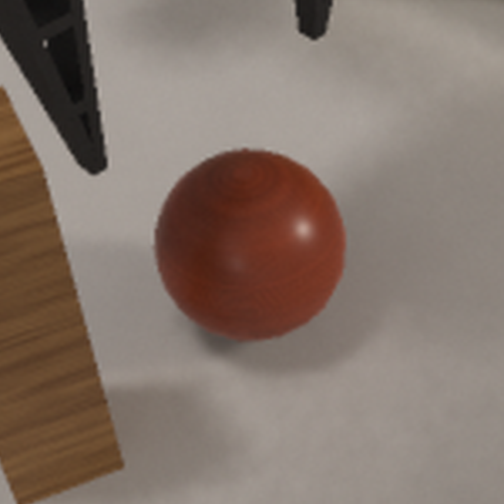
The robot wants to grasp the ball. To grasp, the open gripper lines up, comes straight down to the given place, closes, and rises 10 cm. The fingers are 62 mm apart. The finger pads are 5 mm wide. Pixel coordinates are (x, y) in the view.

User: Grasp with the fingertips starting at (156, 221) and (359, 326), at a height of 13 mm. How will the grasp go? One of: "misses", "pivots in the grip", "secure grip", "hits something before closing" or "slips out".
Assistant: secure grip
